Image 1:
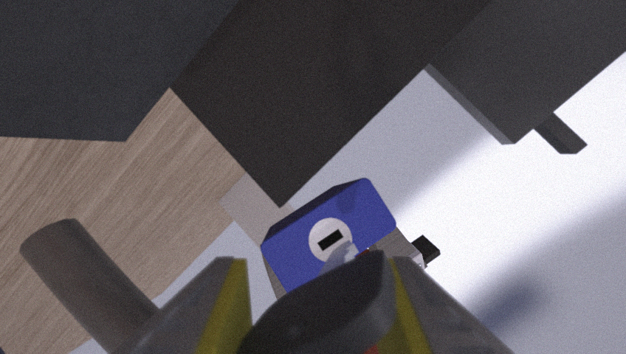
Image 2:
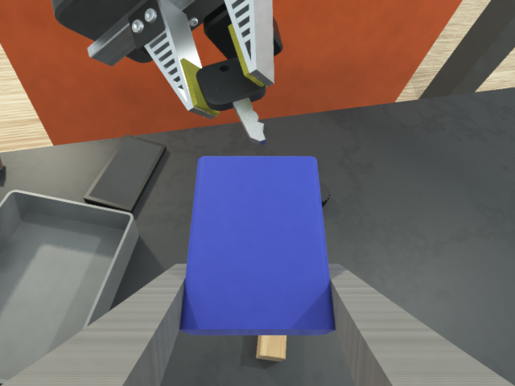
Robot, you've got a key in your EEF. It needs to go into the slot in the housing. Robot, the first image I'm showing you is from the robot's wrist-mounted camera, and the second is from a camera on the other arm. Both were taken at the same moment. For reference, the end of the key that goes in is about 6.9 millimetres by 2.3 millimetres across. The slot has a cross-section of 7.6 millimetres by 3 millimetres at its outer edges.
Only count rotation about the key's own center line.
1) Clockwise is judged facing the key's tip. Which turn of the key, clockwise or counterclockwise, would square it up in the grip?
counterclockwise
